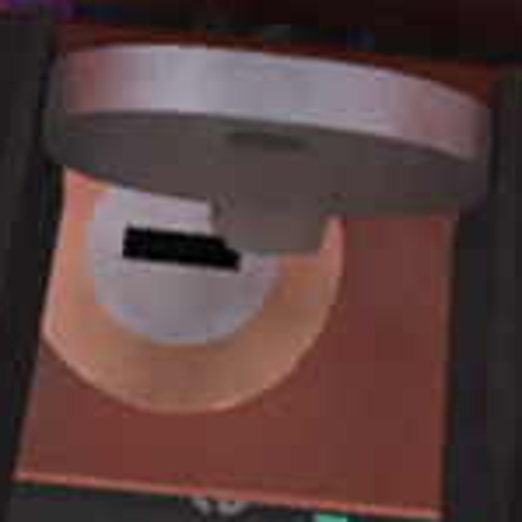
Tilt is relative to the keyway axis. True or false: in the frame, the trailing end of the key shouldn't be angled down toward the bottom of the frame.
False
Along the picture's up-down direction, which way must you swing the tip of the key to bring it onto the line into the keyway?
Upward
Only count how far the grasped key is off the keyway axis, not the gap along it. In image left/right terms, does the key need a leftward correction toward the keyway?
Yes
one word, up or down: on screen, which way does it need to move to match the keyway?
up
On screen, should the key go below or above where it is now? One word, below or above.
above
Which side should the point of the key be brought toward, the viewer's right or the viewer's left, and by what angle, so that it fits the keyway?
The viewer's right, 2°
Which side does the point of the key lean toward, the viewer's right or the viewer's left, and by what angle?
The viewer's left, 2°
